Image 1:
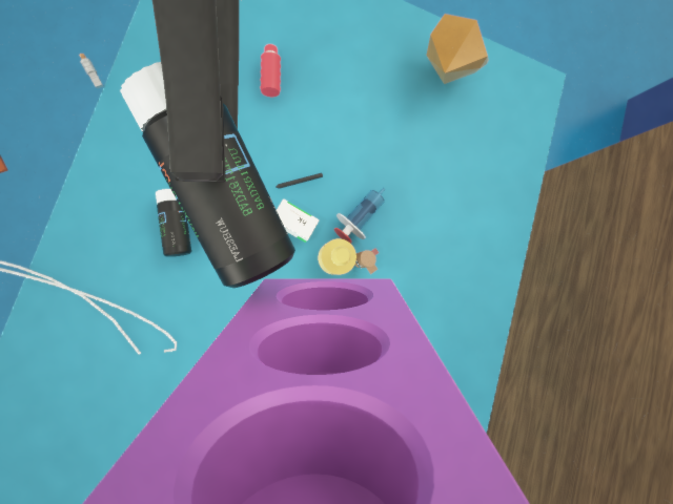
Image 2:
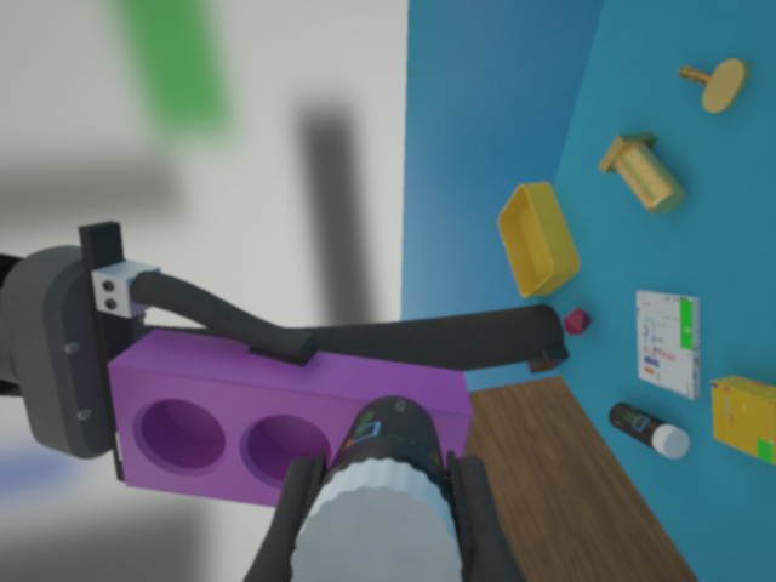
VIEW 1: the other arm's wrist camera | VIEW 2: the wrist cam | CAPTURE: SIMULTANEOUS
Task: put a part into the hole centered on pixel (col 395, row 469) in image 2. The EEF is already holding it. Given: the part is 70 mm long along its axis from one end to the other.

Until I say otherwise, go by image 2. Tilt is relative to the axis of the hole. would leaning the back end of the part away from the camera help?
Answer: yes
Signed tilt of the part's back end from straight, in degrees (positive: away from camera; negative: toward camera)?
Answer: -24.0°
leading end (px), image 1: (262, 271)
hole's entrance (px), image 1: (325, 293)
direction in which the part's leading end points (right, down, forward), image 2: [0.06, 0.06, 1.00]
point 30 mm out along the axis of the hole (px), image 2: (391, 545)
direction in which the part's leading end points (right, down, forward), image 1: [0.40, 0.89, 0.21]
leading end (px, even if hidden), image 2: (394, 437)
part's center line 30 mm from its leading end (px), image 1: (223, 195)
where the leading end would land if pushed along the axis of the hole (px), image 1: (263, 296)
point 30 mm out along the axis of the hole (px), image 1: (324, 214)
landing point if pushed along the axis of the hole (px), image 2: (395, 418)
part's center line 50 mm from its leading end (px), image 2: (384, 511)
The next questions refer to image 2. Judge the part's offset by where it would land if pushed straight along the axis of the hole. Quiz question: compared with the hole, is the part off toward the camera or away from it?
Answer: Toward it
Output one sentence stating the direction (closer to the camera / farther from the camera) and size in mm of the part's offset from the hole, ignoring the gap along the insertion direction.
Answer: The part is 23 mm closer to the camera.
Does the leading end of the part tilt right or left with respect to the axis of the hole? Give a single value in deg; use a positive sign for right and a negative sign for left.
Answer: 1.2
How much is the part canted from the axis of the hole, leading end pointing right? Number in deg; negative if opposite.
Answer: 1.2
